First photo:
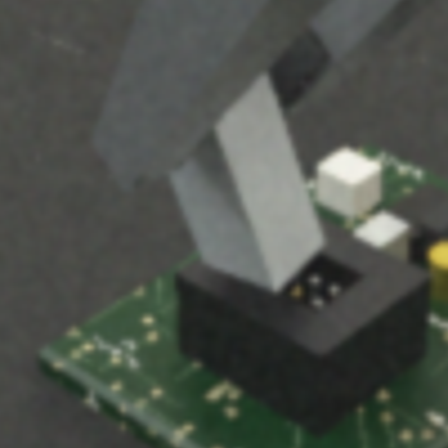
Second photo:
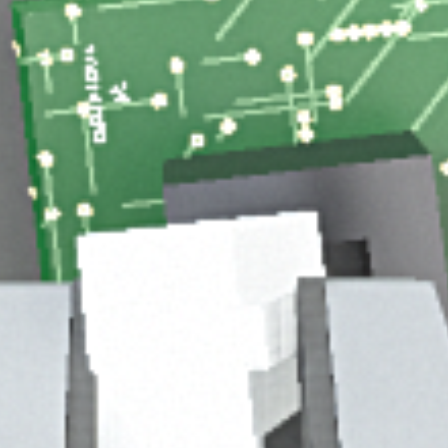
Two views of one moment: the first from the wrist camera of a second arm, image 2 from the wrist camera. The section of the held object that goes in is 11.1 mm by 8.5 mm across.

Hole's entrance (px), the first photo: [303, 273]
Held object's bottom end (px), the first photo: [264, 254]
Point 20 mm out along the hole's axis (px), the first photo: [305, 121]
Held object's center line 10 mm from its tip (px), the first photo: [239, 186]
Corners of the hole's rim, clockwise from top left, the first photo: [239, 270], [291, 236], [367, 276], [316, 312]
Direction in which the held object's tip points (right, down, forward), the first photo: [0.29, 0.78, 0.56]
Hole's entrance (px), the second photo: [316, 328]
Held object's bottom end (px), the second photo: [266, 299]
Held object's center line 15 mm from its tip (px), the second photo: [215, 323]
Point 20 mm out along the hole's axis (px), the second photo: [337, 411]
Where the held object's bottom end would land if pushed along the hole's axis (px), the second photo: [265, 290]
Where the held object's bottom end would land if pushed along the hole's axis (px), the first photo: [264, 275]
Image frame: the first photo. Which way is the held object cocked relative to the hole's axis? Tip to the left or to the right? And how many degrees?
Right, 15.6 degrees
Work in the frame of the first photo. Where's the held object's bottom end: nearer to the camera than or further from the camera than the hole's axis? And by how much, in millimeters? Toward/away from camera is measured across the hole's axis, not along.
Nearer, 0.5 mm
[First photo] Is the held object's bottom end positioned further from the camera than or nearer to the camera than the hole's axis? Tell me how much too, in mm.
Nearer, 0.5 mm
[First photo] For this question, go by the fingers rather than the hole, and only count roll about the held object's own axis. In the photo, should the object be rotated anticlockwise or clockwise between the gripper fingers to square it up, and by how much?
It should be rotated 5.5° clockwise between the fingers.
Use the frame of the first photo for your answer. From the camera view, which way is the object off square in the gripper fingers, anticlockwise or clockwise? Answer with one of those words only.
anticlockwise
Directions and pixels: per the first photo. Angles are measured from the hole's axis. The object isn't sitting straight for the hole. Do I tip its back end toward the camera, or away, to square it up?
Away
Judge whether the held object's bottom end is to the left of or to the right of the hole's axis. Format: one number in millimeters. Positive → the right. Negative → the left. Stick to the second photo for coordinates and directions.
-3.6
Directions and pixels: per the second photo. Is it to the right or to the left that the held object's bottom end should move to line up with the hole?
Right
